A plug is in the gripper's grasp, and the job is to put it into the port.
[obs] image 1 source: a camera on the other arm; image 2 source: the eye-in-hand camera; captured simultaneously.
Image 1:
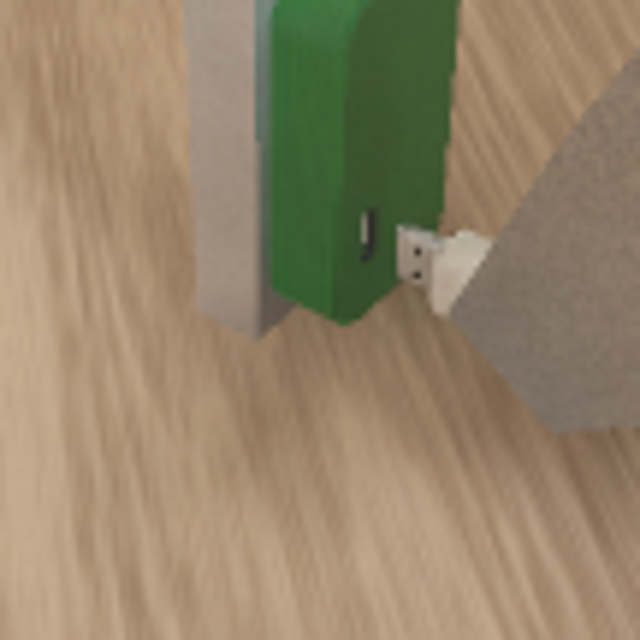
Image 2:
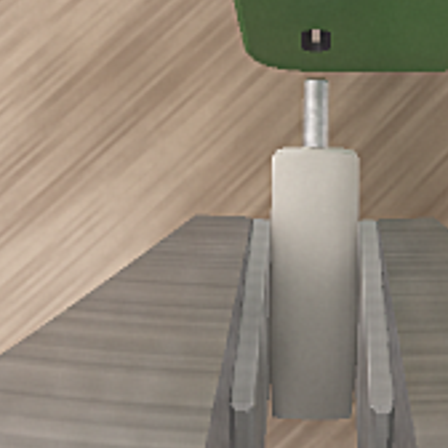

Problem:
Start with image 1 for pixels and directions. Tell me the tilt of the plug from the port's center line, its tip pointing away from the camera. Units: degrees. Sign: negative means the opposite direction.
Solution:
-0.1
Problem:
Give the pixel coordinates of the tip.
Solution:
(401, 248)
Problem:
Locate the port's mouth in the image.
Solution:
(369, 235)
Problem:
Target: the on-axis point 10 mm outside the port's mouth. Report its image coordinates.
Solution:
(435, 265)
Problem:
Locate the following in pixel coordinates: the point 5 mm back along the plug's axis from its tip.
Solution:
(434, 263)
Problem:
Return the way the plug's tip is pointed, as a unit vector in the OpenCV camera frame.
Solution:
[-0.81, -0.40, 0.43]
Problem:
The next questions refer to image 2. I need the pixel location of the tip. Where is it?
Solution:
(316, 86)
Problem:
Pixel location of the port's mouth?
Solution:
(315, 41)
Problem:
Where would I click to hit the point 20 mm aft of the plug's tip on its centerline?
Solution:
(313, 288)
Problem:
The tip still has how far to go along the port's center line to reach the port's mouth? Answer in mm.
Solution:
5 mm
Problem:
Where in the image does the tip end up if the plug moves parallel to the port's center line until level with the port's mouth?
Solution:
(317, 41)
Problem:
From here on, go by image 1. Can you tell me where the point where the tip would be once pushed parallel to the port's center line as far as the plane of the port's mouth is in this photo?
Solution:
(370, 234)
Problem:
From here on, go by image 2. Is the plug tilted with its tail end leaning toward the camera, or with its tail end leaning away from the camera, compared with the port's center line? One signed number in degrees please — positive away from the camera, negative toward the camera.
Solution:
0.0
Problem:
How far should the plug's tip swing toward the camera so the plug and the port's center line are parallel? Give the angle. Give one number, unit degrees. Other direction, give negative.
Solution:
0.0
